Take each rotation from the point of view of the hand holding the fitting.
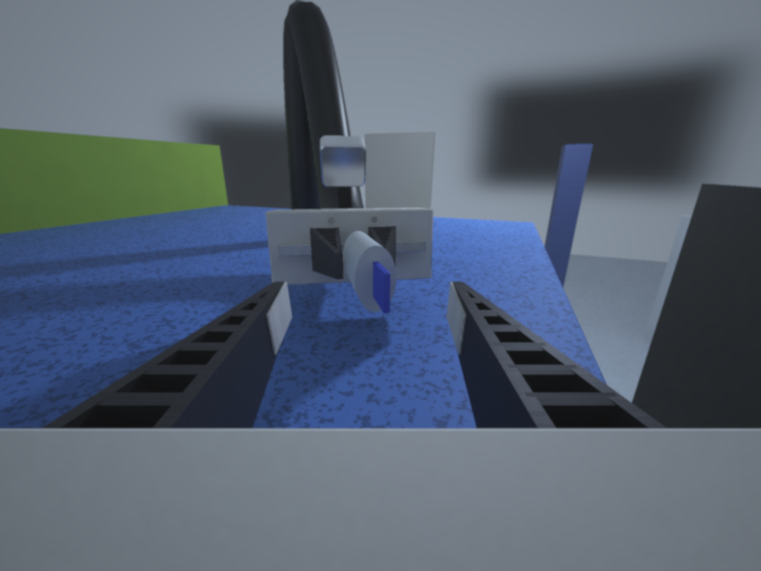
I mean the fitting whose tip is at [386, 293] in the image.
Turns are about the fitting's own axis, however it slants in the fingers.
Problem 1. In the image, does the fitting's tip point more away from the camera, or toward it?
Toward
